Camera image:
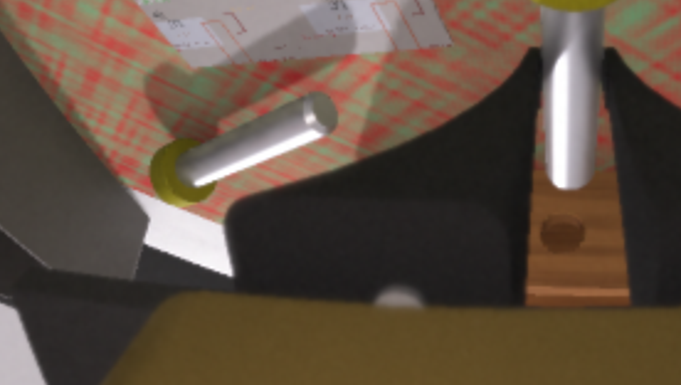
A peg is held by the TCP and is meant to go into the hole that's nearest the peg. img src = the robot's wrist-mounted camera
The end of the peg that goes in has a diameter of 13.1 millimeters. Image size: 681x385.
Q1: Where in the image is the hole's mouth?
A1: (562, 232)
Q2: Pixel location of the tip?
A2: (570, 171)
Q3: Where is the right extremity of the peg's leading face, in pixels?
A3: (587, 169)
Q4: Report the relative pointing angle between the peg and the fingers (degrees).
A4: 54°
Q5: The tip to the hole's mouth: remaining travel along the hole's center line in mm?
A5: 40.6 mm
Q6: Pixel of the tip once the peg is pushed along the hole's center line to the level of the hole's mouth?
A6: (575, 231)
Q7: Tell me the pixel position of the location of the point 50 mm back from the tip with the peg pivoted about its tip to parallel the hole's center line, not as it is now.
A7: (561, 61)
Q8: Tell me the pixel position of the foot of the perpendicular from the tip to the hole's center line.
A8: (554, 172)
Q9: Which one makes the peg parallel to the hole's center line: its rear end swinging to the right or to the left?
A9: Left
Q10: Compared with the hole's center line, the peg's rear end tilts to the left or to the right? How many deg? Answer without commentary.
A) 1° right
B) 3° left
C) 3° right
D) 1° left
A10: C
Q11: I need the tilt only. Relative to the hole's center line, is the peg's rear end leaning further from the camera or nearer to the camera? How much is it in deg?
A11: 0°
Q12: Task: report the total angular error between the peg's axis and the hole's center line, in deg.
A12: 3°
